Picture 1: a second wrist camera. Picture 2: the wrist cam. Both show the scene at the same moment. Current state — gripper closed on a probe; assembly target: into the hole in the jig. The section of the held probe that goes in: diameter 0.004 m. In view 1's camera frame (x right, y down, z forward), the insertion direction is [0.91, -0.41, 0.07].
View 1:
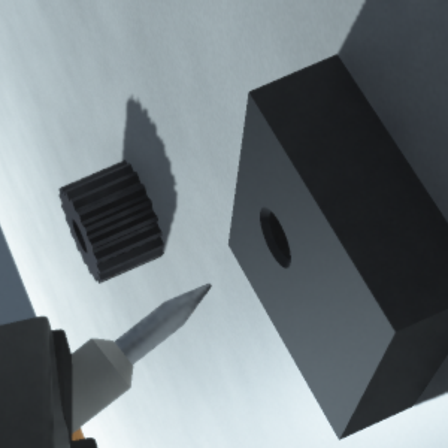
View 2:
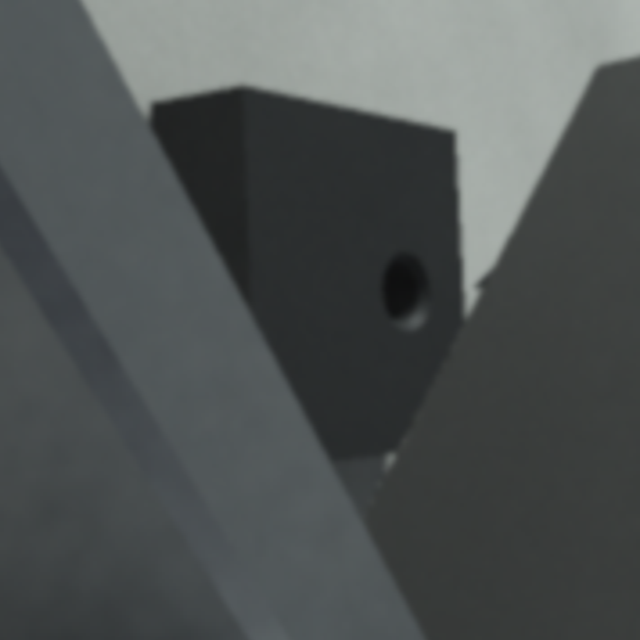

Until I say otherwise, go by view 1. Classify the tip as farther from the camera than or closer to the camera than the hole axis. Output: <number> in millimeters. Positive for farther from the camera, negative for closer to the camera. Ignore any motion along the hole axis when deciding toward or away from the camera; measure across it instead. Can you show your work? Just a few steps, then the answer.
View 1: tip at (210, 284), hole at (275, 237)
View 2: tip at (475, 287), hole at (406, 291)
Let g be the gap along the axis, d the offset away from view 1's camera, and s the offset downward in view 1
s ≈ 2.2 mm
In view 1 it looks 9.7 mm out along the axis: 0.95 g + 0.31 d = 9.7
In view 2 it looks 0.4 mm across the axis (down is positive): -0.87 d - 0.49 s = 0.4
Solving: g = 10.8 mm, d = -1.7 mm
=> -1.7

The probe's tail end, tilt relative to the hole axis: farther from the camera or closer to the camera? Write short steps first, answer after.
If it were straight, the probe would be seen about 76° from end-on
It's seen about 83° from end-on
Its tail end leans 83 - 76 = 7° farther from the camera, so its tip points closer to the camera
=> farther

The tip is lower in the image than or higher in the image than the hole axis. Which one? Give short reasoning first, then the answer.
Tip at (210, 284), hole at (275, 237)
Gap along the axis ≈ 10.8 mm
Pushed straight in, it lands at (285, 251)
Its miss has a component of 16.8 px down in the image
Scale that way ≈ 7.68 px/mm
Offset = 16.8 / 7.68 = 2.2 mm
=> lower

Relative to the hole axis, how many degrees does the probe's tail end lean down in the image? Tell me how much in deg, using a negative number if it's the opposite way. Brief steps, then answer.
Tip at (210, 284)
20 mm back along its center line: (89, 380)
If it were straight, that would be at (69, 346)
The difference has a component of 39.2 px down in the image
At about 7.73 px/mm, that's 39.2 / 7.73 = 5.1 mm
Its tail end leans asin(5.1 / 20) = 15° that way, so its tip points up in the image
=> 15

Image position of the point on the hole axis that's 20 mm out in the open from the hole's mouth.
(137, 298)

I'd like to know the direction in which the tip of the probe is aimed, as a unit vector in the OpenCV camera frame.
[0.78, -0.61, -0.08]

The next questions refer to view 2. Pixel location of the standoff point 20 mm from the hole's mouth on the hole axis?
(564, 273)

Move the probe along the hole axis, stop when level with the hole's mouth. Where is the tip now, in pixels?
(391, 296)

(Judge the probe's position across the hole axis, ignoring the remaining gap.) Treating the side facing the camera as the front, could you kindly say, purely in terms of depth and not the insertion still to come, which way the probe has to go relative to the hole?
Toward the back

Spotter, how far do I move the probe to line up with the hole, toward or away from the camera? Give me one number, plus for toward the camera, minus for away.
-2.7 mm
